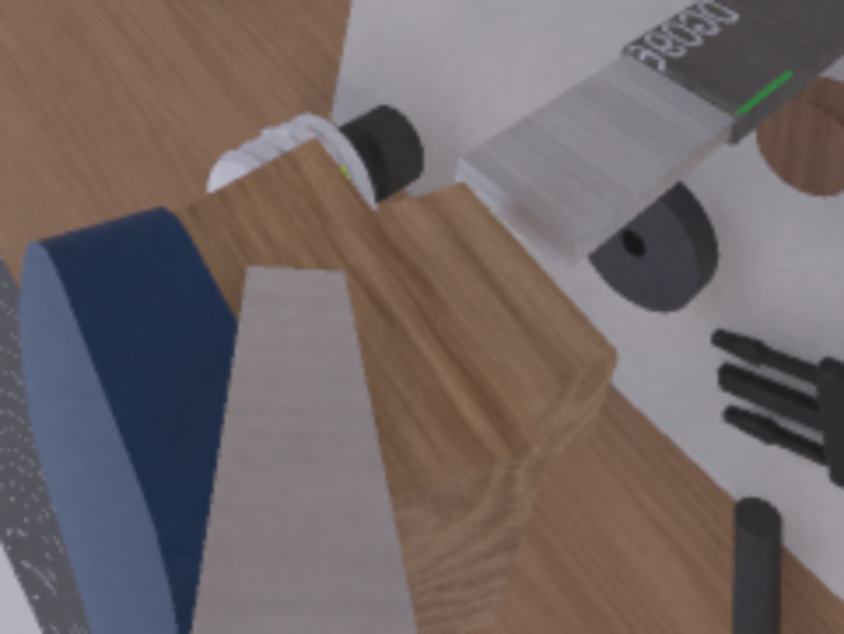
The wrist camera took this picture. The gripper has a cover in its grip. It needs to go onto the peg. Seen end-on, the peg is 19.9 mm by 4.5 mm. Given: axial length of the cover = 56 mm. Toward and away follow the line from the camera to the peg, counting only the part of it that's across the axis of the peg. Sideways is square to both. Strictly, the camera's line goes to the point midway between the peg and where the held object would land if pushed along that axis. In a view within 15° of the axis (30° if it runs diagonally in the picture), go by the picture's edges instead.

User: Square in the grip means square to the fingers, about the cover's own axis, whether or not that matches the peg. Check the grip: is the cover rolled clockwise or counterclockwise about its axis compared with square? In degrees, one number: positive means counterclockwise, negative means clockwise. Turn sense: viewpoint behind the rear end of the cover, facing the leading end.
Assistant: 0
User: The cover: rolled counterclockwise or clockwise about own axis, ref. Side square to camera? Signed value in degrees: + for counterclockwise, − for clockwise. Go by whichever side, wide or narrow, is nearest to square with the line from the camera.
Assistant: 32
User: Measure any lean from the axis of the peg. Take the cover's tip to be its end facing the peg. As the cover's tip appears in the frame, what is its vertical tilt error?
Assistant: Tip tilted down
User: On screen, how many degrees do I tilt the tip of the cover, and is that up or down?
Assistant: 12°, up
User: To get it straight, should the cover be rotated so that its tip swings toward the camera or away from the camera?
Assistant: Away from the camera
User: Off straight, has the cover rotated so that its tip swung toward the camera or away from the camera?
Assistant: Toward the camera
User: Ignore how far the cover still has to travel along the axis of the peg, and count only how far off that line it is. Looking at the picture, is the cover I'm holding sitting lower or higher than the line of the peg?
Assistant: lower
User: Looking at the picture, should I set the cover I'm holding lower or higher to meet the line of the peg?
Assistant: higher
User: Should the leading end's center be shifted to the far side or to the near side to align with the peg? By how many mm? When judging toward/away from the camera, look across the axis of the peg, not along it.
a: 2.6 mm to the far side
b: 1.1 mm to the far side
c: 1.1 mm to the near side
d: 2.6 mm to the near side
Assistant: a
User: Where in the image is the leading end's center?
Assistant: (522,299)
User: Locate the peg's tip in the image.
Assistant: (511,211)
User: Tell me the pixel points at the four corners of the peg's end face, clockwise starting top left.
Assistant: (459,156), (574,246), (567,272), (455,180)
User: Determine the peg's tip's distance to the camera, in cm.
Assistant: 14.8 cm
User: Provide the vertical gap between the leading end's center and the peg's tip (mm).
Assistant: 8.8 mm
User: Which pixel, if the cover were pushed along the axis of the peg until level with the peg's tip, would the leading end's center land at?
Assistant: (564,265)
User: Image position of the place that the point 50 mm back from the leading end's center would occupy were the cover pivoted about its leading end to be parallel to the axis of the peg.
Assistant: (187,570)
